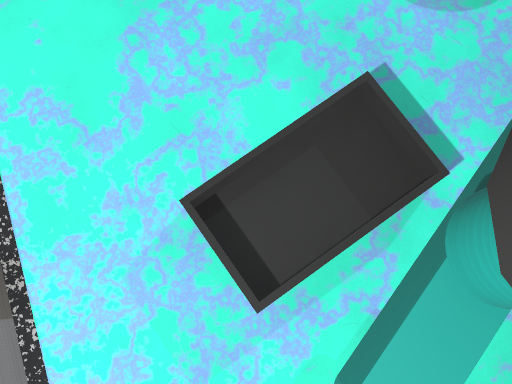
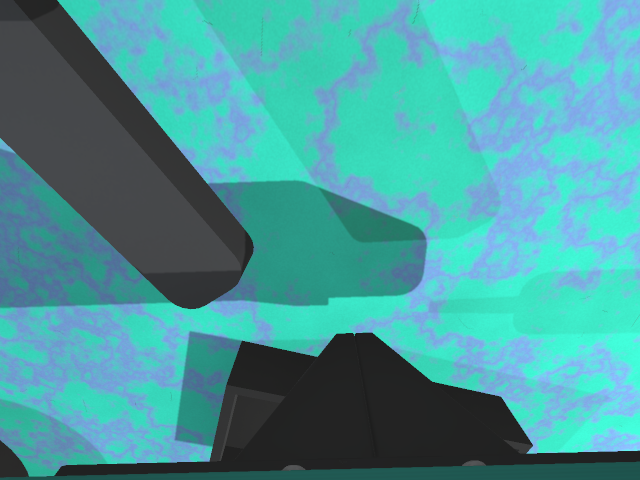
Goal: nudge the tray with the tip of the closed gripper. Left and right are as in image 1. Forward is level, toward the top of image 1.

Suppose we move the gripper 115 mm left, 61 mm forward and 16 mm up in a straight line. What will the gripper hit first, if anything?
The tray
